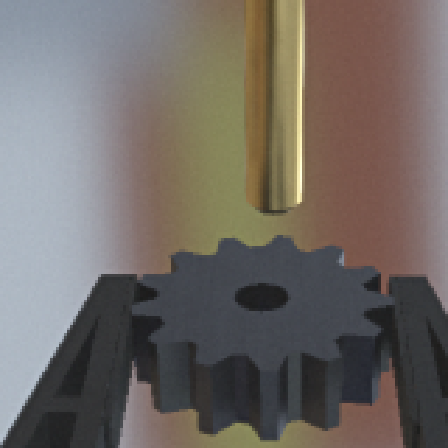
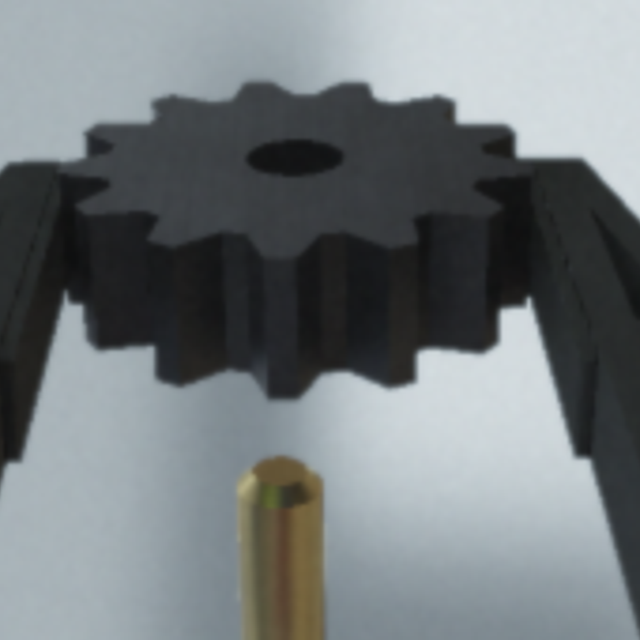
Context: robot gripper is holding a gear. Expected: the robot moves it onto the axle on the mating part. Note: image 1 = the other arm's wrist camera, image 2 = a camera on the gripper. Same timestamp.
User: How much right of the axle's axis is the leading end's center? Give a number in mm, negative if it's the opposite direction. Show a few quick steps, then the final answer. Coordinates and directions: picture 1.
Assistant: Leading end at (261, 297), axle at (273, 206)
Gap along the axis ≈ 14.2 mm
Pushed straight on, it lands at (261, 197)
Its miss has a component of 12.3 px left
Scale that way ≈ 8.23 px/mm
Offset = 12.3 / 8.23 = 1.5 mm
Answer: -1.5
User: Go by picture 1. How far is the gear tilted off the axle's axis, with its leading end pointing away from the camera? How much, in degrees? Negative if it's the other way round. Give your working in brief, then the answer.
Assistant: Leading end at (261, 297)
10 mm back along its center line: (262, 361)
If it were straight, that would be at (262, 361)
The difference has a component of 0.2 px towards the camera
At about 4.24 px/mm, that's 0.2 / 4.24 = 0.0 mm
Its back end leans asin(0.0 / 10) = 0° that way
Answer: 0
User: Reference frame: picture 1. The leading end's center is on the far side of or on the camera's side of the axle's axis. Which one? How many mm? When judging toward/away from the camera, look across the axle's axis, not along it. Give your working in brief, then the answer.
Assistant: Picture 1: leading end at (261, 297), axle at (273, 206)
Picture 2: leading end at (297, 287), axle at (280, 470)
Let g be the gap along the axis, d the offset away from picture 1's camera, and s the offset to the right in picture 1
s ≈ -1.5 mm
In picture 1 it looks 11.5 mm out along the axis: 0.89 g - 0.46 d = 11.5
In picture 2 it looks 13.4 mm out along the axis: 0.85 g + 0.53 d + 0.01 s = 13.4
Solving: g = 14.2 mm, d = 2.5 mm
Answer: Far side, 2.5 mm
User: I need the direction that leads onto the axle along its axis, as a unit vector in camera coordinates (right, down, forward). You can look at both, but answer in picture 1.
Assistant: [0.00, -0.84, -0.54]
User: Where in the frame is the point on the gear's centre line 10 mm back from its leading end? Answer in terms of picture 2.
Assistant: (294, 161)
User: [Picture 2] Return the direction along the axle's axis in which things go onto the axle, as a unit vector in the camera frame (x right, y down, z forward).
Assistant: [0.02, 0.91, 0.42]
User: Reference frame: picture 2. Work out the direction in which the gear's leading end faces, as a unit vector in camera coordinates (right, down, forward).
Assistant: [0.03, 0.90, 0.43]
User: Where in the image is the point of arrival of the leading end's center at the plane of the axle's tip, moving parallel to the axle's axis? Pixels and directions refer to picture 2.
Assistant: (299, 453)
